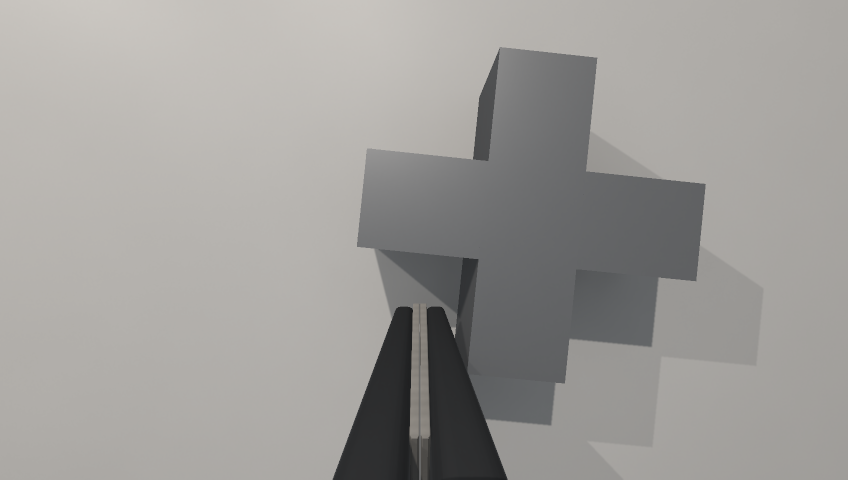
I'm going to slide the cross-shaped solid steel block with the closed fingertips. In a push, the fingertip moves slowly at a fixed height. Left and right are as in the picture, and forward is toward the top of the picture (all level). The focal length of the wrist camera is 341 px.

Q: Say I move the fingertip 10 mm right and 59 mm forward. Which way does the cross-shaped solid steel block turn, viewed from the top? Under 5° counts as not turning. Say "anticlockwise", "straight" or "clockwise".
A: clockwise
